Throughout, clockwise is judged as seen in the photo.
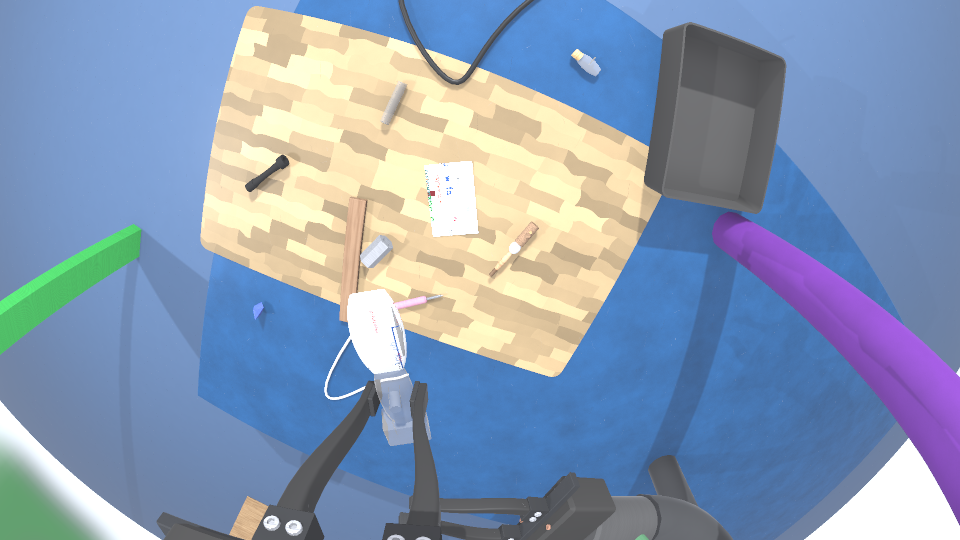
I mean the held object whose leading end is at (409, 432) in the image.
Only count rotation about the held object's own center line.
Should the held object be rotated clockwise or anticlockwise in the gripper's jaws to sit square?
clockwise
